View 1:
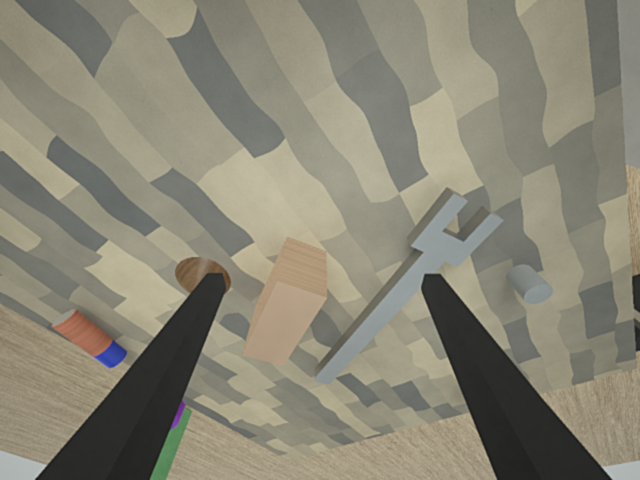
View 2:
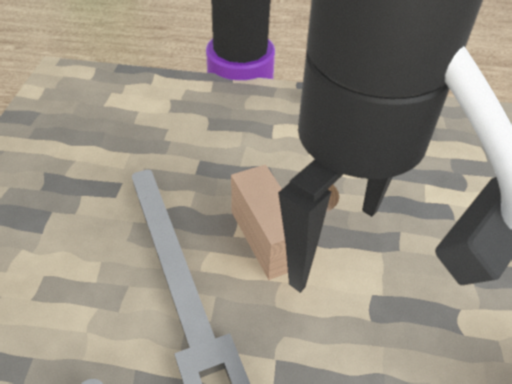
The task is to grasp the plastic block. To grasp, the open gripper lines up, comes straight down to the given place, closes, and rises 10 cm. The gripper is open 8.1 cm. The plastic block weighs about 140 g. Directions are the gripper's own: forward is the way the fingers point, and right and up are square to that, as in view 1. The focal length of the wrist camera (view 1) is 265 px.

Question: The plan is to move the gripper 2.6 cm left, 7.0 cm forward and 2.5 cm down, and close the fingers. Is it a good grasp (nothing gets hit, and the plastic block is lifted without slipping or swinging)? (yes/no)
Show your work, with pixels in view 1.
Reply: Open fingertips: [225, 239] and [344, 239]
Their height above the table: 2.6 cm
Way in: clear.
Between the pads: nothing. They close 1.0 cm to the side of it.
Answer: no

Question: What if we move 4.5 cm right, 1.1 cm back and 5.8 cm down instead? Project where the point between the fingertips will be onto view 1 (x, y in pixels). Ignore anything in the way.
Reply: [414, 383]

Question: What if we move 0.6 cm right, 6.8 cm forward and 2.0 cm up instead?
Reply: [333, 175]
